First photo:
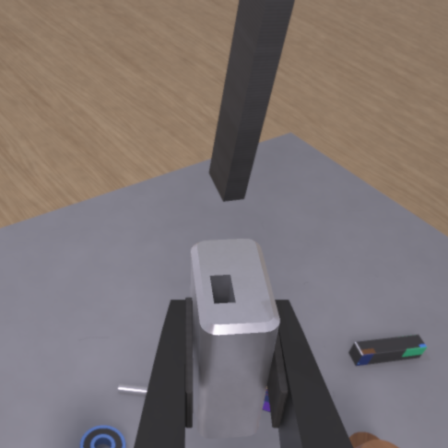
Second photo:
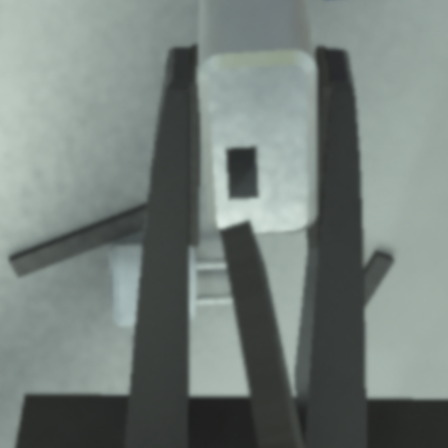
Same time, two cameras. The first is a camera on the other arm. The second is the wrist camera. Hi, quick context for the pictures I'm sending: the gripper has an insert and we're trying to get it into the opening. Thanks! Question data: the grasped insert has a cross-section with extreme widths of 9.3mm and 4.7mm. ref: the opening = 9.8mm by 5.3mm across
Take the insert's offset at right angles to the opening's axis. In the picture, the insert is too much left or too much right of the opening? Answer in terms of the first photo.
Too much left

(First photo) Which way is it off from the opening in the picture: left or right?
Left

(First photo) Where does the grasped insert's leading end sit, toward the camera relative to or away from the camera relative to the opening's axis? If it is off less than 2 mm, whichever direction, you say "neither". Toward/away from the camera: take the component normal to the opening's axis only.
Away

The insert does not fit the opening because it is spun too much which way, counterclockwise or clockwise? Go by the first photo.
counterclockwise

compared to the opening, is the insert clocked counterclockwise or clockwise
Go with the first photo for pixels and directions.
counterclockwise

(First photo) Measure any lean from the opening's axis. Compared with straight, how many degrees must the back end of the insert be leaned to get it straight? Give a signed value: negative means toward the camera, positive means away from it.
+4.2°

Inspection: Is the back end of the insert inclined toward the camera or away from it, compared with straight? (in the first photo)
The back end is inclined 4.2° toward the camera.

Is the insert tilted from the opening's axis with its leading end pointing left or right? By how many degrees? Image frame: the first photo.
Left, 6.8°

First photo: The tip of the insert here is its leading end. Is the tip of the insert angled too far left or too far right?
Too far left
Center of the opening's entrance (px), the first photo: (222, 288)
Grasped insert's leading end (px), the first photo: (226, 186)
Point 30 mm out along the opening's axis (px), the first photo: (230, 182)
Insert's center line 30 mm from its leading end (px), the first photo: (257, 40)
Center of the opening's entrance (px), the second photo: (242, 173)
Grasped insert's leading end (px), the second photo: (242, 246)
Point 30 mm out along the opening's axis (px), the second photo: (245, 277)
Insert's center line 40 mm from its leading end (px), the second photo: (280, 441)
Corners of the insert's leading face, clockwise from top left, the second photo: (219, 228), (249, 218), (265, 264), (236, 273)
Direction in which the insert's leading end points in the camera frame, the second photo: [-0.10, -0.77, 0.63]
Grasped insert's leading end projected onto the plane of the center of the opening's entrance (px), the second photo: (240, 155)
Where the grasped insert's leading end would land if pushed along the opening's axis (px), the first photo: (219, 279)

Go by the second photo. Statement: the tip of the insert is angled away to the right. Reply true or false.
false

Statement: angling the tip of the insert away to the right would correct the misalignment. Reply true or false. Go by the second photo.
true
